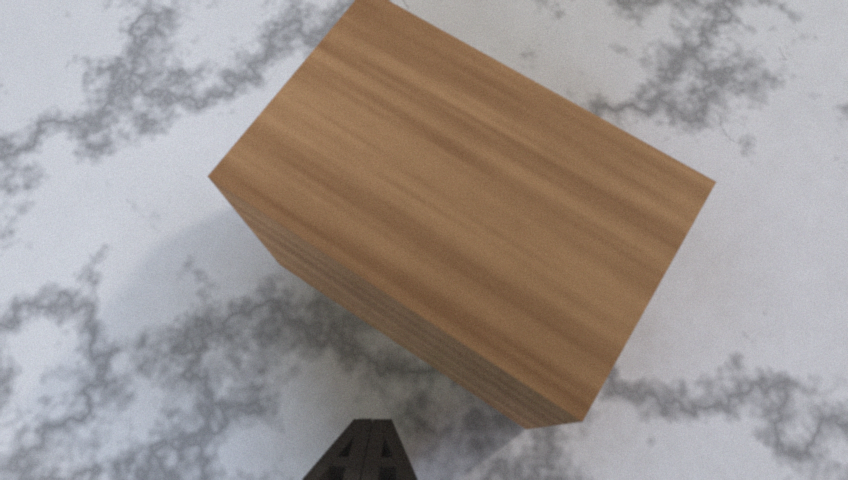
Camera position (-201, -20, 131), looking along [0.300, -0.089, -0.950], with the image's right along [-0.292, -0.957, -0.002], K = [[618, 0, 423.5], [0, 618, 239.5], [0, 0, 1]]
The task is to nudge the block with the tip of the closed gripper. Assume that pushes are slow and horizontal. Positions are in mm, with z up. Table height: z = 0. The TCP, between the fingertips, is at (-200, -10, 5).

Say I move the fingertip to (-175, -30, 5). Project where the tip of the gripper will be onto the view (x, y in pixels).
(432, 302)

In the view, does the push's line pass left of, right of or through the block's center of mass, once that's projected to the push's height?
Through it

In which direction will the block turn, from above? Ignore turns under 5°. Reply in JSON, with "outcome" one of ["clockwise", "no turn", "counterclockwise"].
{"outcome": "no turn"}

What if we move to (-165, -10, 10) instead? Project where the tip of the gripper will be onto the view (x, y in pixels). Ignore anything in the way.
(324, 277)
